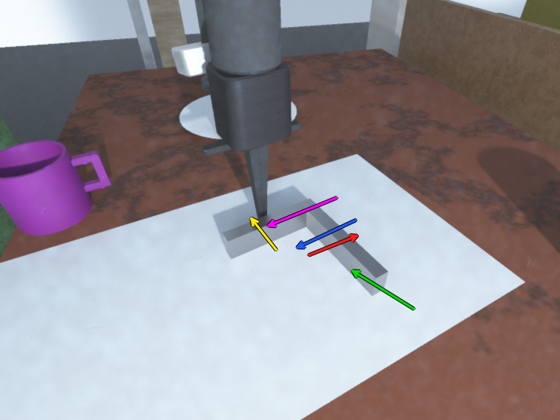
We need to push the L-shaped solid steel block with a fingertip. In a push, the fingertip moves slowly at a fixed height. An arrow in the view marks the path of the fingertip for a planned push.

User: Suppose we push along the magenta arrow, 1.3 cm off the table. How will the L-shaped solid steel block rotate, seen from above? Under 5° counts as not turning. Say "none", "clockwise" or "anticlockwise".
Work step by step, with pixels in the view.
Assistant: The push goes from (336, 197) to (268, 225).
In the view, it goes mostly left.
The center of mass is at (307, 236).
The push's line passes above the center of mass.
Pushing left, above the center of mass, turns it counterclockwise.
Answer: anticlockwise
